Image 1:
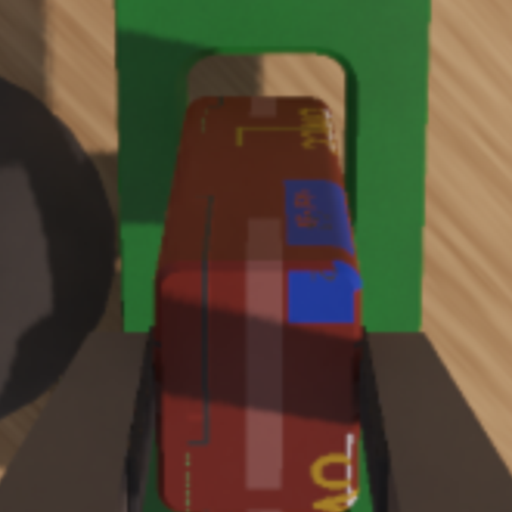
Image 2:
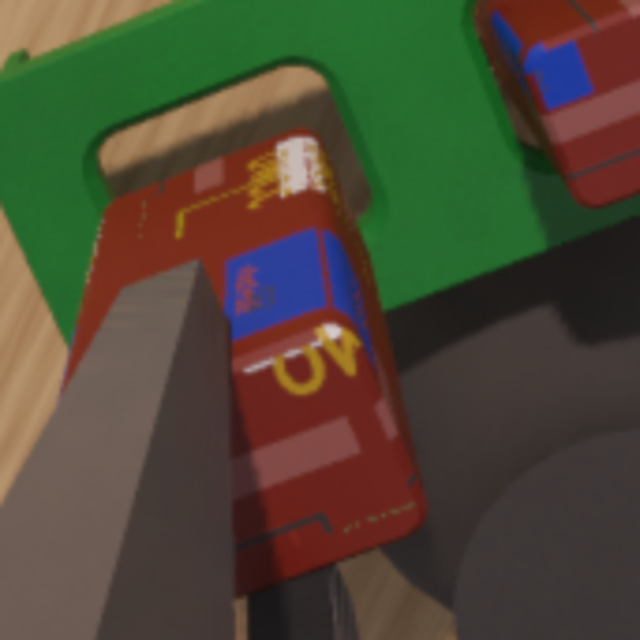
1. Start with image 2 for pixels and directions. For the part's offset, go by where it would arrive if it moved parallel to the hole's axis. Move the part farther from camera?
No
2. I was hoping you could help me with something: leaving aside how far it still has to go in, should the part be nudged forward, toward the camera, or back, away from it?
forward
